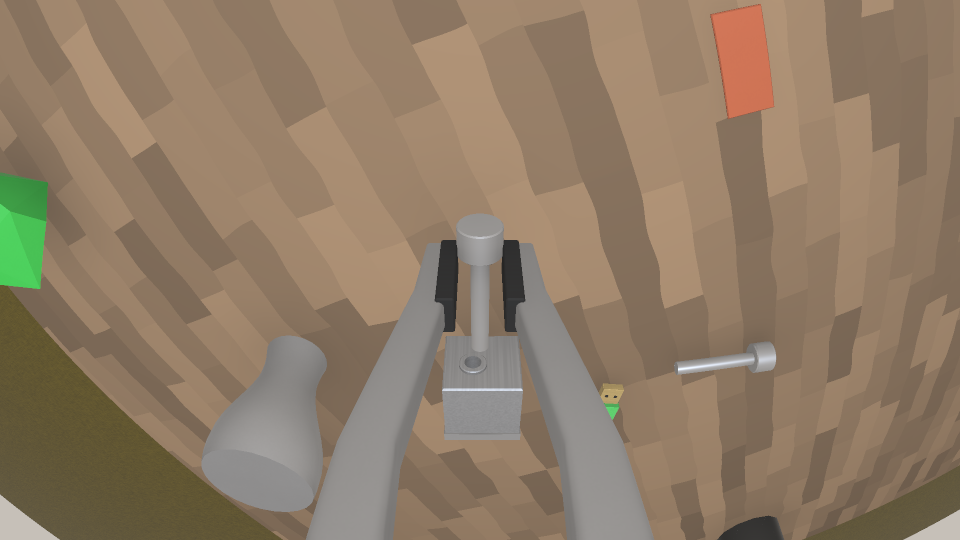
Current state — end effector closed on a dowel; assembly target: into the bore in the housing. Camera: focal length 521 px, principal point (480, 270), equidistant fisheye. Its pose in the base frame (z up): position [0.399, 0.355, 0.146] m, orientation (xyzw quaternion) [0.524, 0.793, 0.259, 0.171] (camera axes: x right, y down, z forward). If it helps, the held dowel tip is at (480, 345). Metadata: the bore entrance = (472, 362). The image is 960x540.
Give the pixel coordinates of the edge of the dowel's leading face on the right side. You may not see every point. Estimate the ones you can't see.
(488, 345)
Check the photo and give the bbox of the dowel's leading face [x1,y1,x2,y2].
[471, 339, 488, 351]
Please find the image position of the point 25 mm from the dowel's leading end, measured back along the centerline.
(480, 299)
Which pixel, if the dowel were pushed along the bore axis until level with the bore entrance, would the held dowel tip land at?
(479, 364)
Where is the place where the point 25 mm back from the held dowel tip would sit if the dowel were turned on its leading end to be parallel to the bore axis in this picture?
(480, 299)
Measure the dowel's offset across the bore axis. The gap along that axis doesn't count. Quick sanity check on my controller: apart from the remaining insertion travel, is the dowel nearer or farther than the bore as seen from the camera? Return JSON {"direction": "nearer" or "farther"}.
{"direction": "nearer"}
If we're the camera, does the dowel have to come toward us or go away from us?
away from us
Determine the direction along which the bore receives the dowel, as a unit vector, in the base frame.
[0.92, 0.39, 0.00]
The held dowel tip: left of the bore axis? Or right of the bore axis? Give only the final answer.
Right
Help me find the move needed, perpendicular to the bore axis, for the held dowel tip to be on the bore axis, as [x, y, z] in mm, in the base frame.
[1.2, -2.8, -1.7]
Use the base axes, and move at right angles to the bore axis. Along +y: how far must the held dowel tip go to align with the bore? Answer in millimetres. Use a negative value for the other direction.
-2.8
